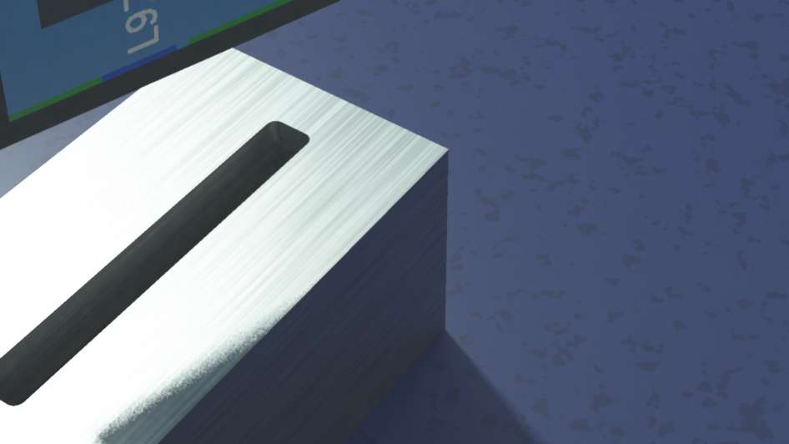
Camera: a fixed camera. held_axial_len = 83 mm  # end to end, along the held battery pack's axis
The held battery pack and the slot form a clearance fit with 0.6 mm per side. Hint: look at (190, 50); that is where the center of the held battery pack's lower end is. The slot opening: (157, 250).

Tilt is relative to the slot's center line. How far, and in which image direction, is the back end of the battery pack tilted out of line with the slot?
5° to the right

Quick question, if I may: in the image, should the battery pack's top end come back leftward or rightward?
It should come back 5° leftward.

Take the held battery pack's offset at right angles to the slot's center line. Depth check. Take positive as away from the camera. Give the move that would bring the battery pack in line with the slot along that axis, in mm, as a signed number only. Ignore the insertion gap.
-7.8

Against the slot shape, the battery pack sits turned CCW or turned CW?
CW

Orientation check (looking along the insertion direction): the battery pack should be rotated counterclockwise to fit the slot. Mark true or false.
True

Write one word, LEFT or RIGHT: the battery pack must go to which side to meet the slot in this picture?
LEFT

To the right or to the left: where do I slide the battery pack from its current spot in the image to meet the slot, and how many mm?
To the left, 9.3 mm

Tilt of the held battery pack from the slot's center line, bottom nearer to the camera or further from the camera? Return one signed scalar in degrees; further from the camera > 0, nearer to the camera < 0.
6
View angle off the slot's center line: 44 degrees
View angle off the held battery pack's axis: 46 degrees

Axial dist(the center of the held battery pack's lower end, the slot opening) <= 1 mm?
No
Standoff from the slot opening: 28.7 mm
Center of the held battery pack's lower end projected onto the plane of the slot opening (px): (214, 201)
